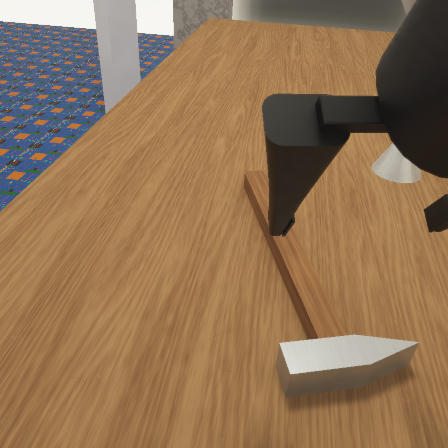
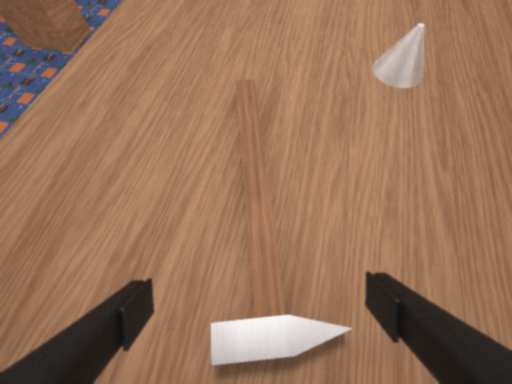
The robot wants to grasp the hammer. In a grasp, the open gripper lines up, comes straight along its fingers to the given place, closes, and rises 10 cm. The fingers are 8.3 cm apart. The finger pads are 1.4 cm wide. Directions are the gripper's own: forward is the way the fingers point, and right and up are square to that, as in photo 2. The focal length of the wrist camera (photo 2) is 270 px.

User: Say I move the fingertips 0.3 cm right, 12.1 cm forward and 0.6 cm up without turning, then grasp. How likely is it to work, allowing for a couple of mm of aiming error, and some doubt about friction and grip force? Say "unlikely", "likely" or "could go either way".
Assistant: could go either way
